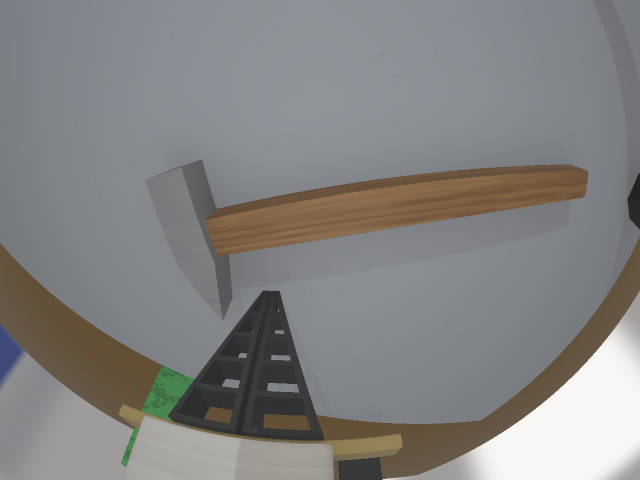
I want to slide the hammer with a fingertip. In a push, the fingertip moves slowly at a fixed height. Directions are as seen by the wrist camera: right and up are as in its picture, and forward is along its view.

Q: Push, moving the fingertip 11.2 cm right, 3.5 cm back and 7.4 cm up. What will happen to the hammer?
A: It slides, and turns counterclockwise by about 10° (seen from above).

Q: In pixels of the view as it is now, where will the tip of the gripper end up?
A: [476, 163]

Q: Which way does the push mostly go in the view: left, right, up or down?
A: right

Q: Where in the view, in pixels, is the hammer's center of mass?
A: [230, 226]
